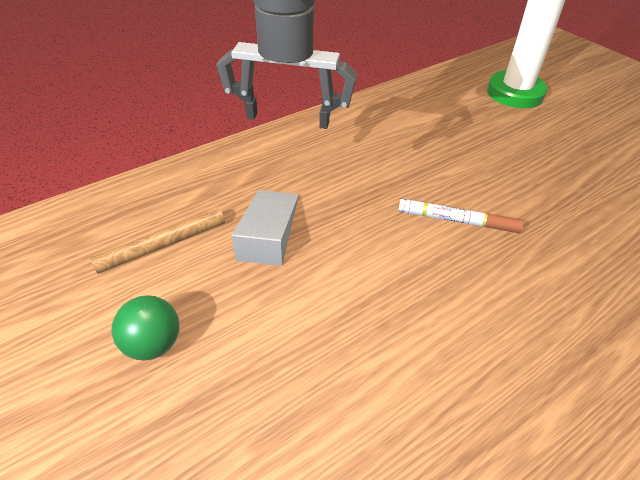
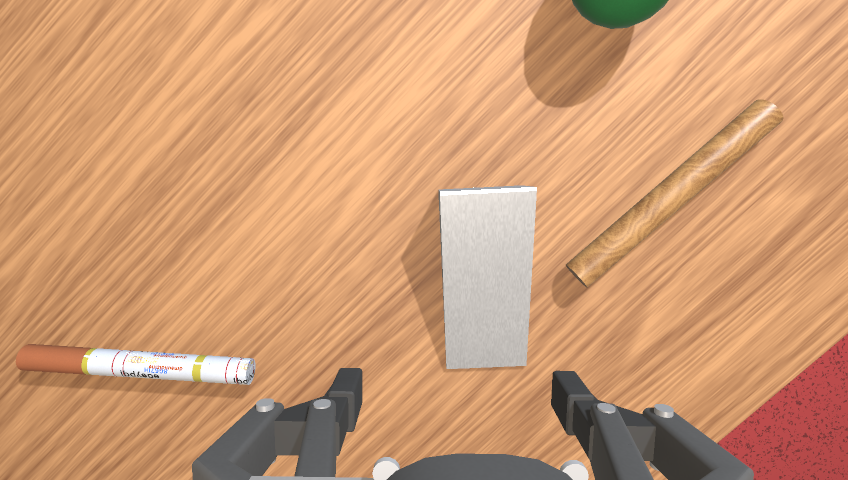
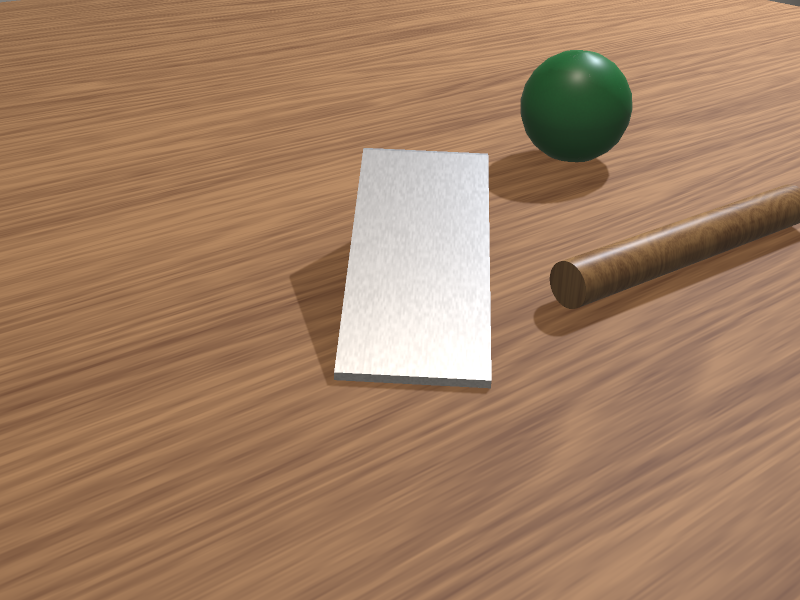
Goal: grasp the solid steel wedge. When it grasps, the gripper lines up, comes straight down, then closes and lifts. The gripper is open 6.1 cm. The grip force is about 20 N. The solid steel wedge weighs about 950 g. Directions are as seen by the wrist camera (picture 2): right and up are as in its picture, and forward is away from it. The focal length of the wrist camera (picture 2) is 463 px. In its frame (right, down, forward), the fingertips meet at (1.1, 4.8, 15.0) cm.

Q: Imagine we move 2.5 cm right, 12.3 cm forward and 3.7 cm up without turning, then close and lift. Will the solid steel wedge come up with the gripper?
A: Yes

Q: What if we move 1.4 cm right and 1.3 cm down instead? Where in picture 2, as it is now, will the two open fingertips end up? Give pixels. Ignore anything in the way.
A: (407, 426) and (596, 428)

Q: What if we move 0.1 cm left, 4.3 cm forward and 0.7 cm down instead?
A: (373, 370) and (519, 372)

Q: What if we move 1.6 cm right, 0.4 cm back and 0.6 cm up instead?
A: (413, 371) and (607, 374)

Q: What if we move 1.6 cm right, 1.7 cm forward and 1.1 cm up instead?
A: (412, 340) and (582, 342)

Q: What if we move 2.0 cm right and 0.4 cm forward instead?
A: (424, 382) and (608, 384)

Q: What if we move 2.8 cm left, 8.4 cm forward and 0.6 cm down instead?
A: (330, 346) and (450, 347)
